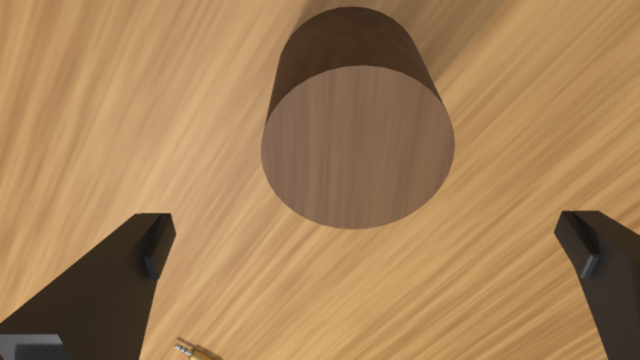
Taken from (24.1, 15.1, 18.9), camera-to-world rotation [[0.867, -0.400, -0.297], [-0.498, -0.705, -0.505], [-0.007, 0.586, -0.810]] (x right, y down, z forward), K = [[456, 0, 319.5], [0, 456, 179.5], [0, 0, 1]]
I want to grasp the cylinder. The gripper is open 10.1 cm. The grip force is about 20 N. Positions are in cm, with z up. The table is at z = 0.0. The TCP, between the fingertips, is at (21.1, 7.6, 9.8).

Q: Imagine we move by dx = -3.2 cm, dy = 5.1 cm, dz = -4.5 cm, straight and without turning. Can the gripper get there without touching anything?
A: No

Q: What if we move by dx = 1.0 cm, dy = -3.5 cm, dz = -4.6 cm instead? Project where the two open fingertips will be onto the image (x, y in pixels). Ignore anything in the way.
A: (287, 194) and (554, 192)

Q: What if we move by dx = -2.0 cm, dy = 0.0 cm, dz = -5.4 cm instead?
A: (171, 147) and (442, 145)

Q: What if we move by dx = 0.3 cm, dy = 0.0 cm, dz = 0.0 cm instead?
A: (183, 218) and (568, 216)

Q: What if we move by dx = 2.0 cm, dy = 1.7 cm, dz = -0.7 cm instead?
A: (199, 130) and (612, 126)

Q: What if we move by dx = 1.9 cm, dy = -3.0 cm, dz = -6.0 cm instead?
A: (302, 155) and (559, 153)
